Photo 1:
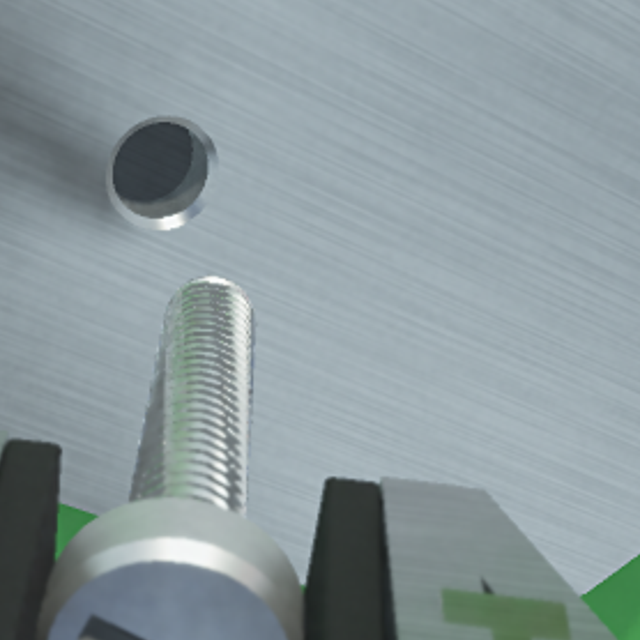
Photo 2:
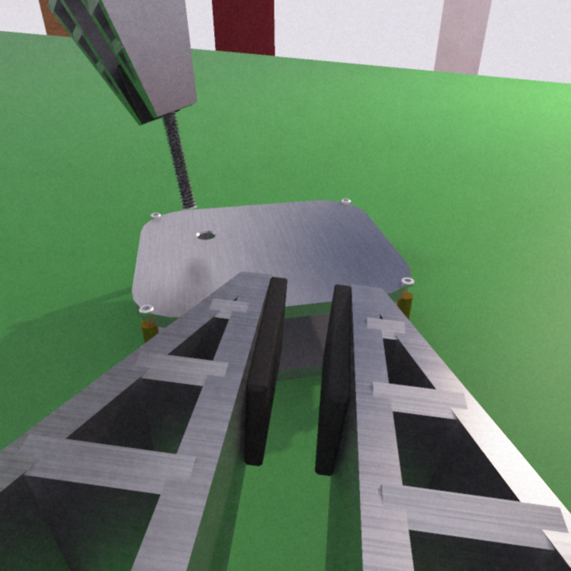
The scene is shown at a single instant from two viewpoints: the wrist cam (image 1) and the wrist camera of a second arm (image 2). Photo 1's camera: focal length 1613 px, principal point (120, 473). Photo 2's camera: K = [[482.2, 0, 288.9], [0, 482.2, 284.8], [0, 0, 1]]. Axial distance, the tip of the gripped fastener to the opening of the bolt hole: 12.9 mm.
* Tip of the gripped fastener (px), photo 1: (210, 317)
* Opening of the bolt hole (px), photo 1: (162, 173)
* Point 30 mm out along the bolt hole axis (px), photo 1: (303, 335)
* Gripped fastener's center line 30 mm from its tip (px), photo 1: (184, 530)
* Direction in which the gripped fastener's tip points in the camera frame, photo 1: [0.09, -0.43, 0.90]
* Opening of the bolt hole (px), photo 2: (206, 235)
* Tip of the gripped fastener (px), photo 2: (189, 208)
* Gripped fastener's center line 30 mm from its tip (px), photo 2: (171, 127)
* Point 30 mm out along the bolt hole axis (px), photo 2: (198, 162)
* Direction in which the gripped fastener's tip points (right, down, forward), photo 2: [0.17, 0.95, 0.27]
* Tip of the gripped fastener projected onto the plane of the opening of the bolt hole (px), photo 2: (193, 239)
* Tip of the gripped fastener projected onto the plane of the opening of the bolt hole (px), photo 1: (160, 251)
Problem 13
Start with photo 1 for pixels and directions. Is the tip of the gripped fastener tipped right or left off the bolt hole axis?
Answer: Right
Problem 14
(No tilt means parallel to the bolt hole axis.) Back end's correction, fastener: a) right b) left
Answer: a
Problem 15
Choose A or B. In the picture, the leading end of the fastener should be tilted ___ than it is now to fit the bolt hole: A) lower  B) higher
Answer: B
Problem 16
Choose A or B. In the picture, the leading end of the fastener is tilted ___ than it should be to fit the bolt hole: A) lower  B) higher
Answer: A
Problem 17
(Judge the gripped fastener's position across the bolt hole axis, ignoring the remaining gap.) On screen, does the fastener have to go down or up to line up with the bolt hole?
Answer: Up
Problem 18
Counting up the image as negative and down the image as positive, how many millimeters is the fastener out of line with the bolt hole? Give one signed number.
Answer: +5.7 mm
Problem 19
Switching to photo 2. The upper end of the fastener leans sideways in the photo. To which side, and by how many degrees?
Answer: Left, 6°
